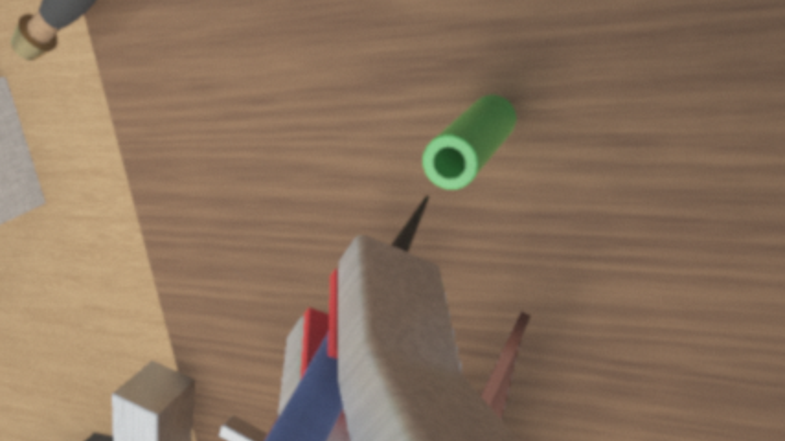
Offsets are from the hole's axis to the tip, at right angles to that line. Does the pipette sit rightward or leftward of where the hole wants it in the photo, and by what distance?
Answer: Rightward, 1.5 mm
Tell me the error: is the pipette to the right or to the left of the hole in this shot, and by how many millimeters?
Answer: To the right, 1.5 millimeters
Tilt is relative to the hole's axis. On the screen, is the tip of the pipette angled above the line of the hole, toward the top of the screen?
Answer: Yes
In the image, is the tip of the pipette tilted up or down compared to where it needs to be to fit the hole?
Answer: up
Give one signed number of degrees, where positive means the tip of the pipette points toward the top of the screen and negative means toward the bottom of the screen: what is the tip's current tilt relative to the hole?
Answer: 5
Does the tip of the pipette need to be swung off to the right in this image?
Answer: Yes.
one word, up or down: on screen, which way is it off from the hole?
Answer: down
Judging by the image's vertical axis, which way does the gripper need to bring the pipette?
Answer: Up
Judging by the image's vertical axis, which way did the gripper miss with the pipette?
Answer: Down
